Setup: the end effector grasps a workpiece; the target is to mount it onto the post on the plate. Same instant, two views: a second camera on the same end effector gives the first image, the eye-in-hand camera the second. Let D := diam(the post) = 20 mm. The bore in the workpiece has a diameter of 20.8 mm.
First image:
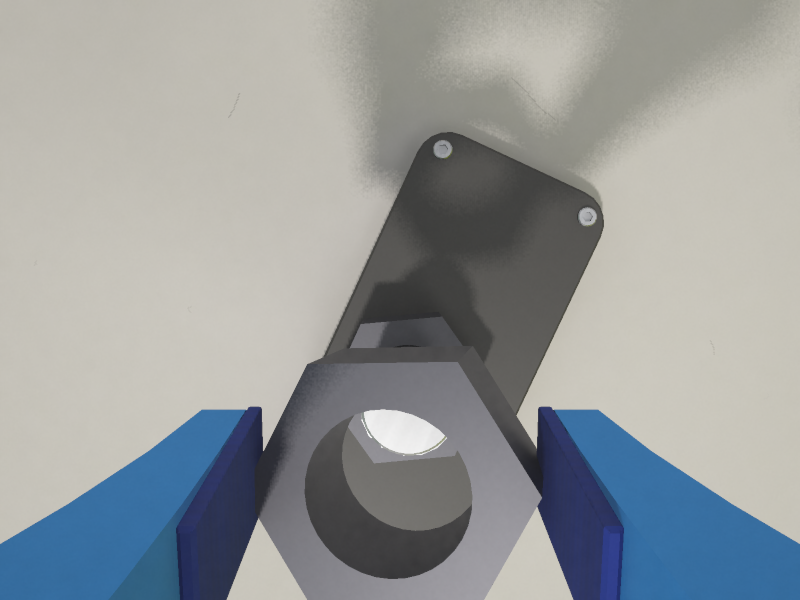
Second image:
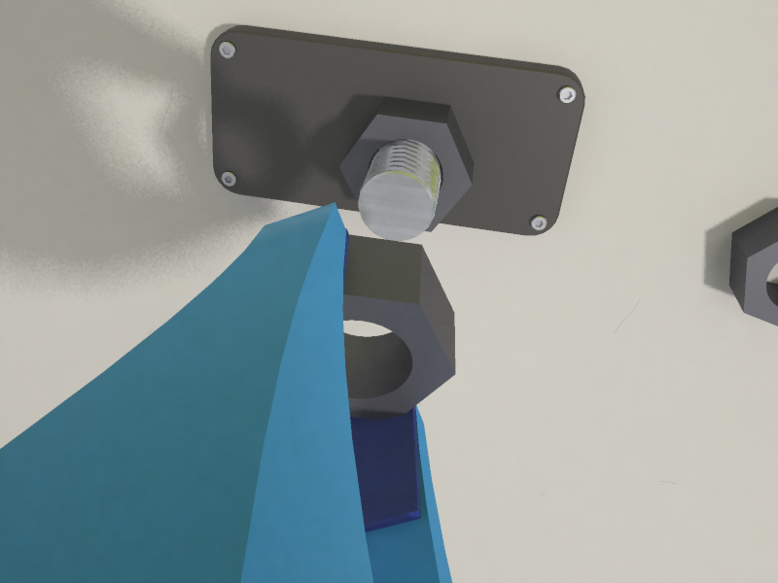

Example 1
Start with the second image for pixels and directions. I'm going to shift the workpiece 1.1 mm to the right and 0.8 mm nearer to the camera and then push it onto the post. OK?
Not yet. Tilt the workpiece's tail end 7 degrees to the left and 9 degrees nearer to the camera, pivoting on its leading end. Then make that move, and slide it straight on.
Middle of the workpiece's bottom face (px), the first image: [412, 458]
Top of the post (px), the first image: [409, 408]
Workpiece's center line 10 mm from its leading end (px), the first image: [398, 478]
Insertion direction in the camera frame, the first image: [0.00, -0.05, 1.00]
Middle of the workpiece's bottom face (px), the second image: [363, 299]
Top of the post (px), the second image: [395, 207]
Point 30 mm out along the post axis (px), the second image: [379, 264]
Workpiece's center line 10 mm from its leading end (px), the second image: [359, 334]
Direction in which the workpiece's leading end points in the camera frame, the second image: [0.06, -0.66, 0.75]
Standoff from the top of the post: 44.3 mm
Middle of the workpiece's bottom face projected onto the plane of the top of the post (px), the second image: [391, 209]
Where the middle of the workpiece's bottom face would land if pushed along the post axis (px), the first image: [408, 402]

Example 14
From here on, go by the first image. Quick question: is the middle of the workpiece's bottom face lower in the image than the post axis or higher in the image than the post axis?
Higher

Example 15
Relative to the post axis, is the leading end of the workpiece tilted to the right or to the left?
Right
